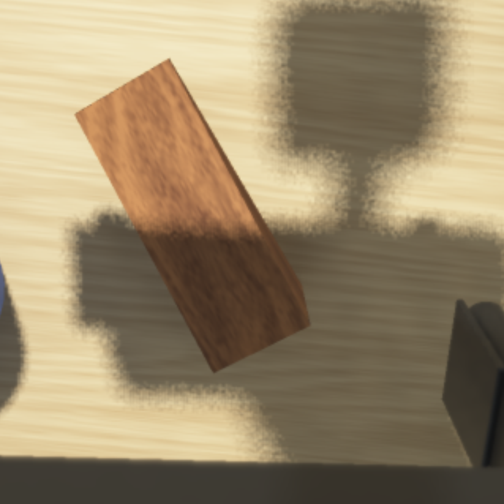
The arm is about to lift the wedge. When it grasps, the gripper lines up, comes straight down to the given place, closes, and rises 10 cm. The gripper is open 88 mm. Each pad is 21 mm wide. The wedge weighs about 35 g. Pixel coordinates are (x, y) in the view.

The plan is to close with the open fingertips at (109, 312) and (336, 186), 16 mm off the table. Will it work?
Yes.
